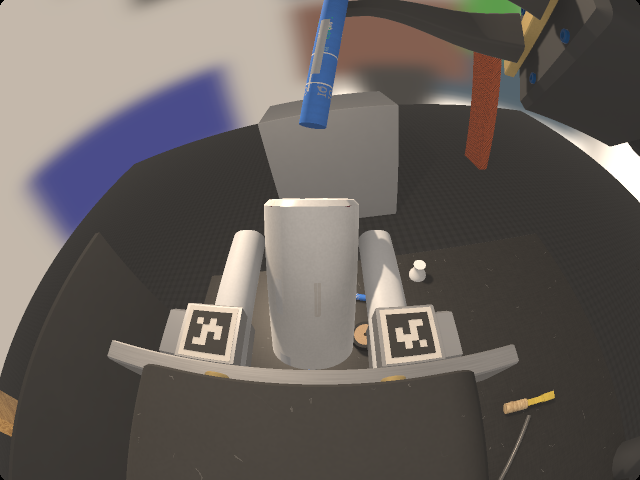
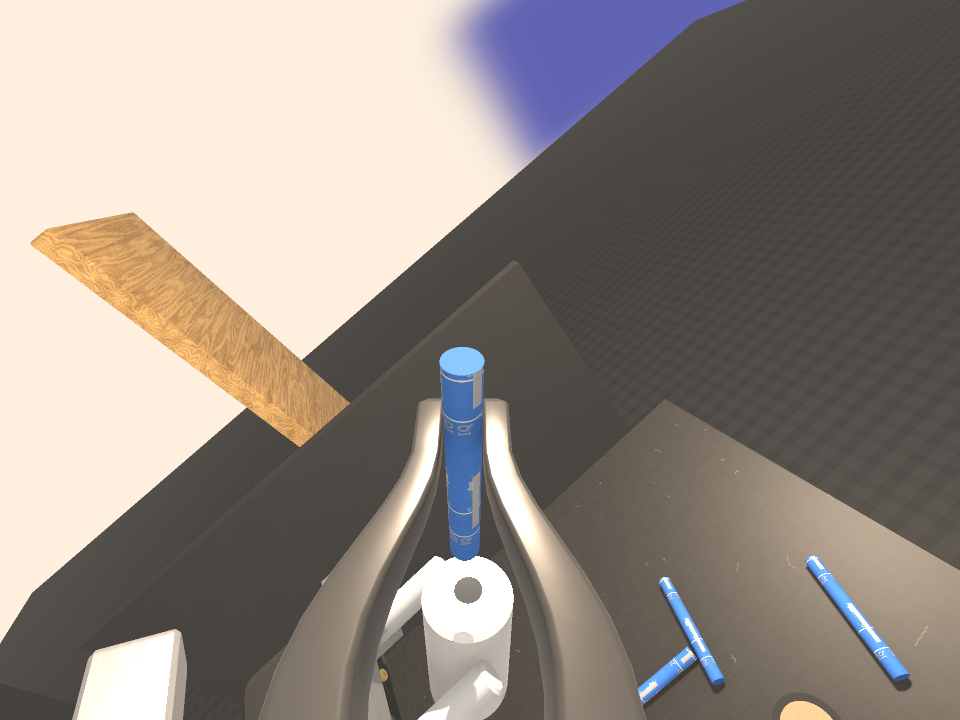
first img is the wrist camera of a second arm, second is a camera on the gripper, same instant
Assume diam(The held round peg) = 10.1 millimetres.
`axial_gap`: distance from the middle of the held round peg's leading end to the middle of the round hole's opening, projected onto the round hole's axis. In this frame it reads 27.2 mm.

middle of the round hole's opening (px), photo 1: (309, 198)
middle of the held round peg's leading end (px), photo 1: (312, 125)
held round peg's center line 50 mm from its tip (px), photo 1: (332, 18)
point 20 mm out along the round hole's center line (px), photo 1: (309, 145)
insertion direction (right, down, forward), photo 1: [0.00, 0.98, 0.18]
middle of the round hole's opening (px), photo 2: (468, 589)
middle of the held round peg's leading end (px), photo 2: (464, 546)
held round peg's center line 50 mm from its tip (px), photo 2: (463, 454)
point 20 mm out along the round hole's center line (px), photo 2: (467, 555)
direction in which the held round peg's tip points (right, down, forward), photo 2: [-0.01, 0.77, 0.64]
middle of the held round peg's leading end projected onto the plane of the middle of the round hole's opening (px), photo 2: (465, 594)
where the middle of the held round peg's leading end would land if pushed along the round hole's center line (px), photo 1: (312, 198)
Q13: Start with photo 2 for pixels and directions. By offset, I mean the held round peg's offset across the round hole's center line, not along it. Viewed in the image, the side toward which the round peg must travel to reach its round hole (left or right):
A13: Right
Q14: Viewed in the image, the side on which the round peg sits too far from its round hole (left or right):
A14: Left
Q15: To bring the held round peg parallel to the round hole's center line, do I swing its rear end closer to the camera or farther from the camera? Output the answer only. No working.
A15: farther
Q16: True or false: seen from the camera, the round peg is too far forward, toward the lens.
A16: True
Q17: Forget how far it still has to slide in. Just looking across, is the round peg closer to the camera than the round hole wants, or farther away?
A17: closer
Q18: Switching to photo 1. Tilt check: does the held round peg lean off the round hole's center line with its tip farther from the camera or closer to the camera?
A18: farther
